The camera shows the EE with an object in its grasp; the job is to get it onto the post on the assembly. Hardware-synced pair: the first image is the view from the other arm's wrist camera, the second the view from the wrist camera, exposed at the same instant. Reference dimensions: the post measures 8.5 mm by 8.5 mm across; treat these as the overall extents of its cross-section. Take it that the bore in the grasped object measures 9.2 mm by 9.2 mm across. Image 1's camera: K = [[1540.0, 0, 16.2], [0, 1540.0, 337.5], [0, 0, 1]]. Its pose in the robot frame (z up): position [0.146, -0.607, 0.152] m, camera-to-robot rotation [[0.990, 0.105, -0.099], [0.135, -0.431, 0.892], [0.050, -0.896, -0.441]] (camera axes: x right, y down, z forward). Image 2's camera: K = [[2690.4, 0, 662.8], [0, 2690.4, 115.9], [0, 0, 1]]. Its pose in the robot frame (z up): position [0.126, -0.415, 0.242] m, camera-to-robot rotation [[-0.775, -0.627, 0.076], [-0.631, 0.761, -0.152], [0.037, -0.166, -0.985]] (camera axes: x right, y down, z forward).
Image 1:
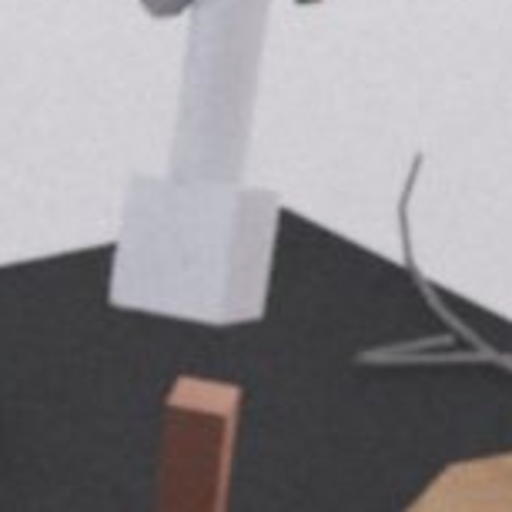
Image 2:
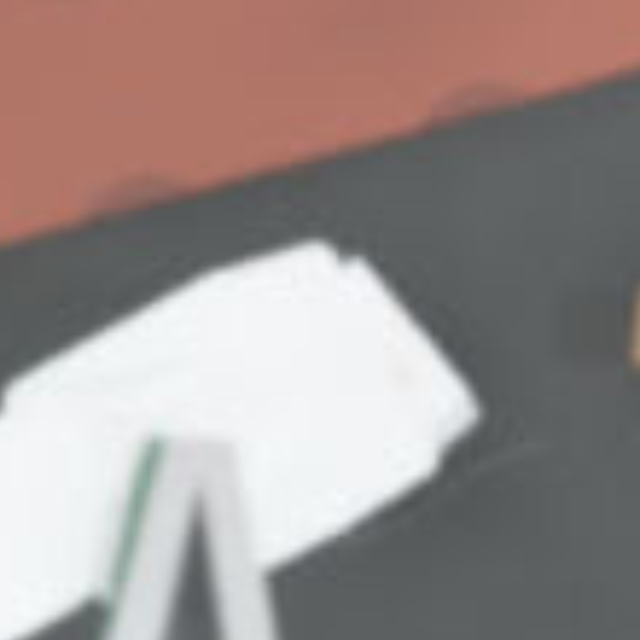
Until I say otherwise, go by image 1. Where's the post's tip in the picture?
(203, 395)

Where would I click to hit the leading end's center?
(186, 311)

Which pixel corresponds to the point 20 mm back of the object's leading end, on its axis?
(207, 167)

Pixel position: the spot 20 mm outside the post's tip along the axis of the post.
(219, 264)

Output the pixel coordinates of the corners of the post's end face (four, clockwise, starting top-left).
(180, 376), (239, 388), (227, 415), (166, 403)

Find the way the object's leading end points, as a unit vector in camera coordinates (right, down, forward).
[-0.13, 0.98, 0.15]

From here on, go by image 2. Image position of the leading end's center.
(278, 407)

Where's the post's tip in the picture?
(293, 337)

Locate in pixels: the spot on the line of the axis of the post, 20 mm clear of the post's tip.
(262, 310)

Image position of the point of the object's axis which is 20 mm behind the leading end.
(166, 459)

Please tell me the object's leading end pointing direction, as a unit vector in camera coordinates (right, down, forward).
[0.19, -0.05, 0.98]

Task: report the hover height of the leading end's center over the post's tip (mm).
10.7

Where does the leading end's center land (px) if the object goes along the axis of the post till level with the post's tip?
(293, 416)

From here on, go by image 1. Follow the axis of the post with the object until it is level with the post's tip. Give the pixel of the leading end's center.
(178, 379)

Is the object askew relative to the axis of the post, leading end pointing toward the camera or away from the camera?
Toward

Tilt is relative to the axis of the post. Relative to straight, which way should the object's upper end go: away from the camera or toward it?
Its upper end should go toward the camera.

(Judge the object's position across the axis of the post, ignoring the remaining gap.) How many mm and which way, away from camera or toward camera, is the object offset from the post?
4.2 mm away from the camera.

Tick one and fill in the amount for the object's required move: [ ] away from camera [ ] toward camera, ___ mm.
Toward camera, 4.2 mm

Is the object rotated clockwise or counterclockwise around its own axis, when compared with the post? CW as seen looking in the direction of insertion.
Clockwise

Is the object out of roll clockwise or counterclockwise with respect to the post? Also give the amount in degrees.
13° clockwise

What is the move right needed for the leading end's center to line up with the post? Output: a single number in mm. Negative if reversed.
3.7

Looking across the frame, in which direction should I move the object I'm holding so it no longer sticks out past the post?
To the right.

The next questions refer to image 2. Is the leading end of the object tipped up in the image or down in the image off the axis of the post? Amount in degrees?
12° up

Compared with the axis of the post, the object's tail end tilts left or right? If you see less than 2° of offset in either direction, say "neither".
Left
